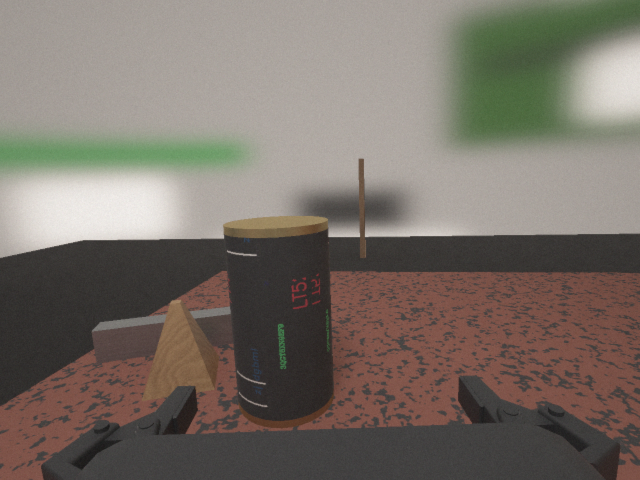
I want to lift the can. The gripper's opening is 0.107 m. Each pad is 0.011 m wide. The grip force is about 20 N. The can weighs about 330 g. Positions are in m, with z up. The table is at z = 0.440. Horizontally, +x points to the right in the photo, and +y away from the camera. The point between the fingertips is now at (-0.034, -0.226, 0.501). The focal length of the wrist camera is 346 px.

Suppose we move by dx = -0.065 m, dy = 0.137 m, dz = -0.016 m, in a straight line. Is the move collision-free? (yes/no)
no

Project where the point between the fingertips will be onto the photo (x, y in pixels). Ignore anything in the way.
(244, 311)

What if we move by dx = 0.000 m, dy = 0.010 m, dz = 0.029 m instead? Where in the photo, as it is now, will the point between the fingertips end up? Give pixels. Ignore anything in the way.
(324, 315)

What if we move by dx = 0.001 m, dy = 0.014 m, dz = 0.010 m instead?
(328, 353)

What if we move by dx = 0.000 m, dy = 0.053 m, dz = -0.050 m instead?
(328, 415)

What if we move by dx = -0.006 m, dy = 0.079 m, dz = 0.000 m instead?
(314, 318)

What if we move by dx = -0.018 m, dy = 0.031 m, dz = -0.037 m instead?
(293, 421)

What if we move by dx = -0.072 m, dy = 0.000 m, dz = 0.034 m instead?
(142, 320)

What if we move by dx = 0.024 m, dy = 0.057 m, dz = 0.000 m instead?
(366, 331)

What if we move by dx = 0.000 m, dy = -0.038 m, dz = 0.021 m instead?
(327, 406)
